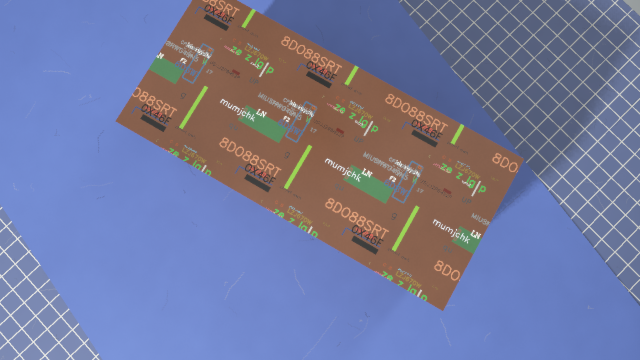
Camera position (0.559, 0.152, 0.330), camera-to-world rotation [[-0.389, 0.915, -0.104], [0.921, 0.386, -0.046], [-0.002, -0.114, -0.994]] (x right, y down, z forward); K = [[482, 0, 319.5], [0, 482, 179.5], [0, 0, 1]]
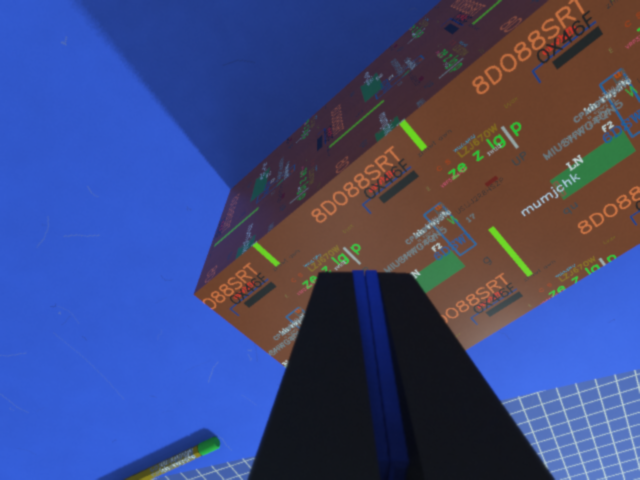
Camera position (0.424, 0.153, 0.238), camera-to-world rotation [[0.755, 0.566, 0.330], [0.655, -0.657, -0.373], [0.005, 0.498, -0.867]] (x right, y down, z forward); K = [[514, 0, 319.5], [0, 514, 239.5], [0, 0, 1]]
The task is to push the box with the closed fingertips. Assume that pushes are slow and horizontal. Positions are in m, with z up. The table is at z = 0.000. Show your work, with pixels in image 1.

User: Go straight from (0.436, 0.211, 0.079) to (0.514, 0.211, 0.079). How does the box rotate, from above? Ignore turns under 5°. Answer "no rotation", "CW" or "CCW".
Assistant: Center of mass: (319, 154)
Path: (510, 67) to (459, 200)
Looking along the push, its line passes 0.079 m left of the center of mass.
Pushing on the left turns it clockwise.
Answer: CW
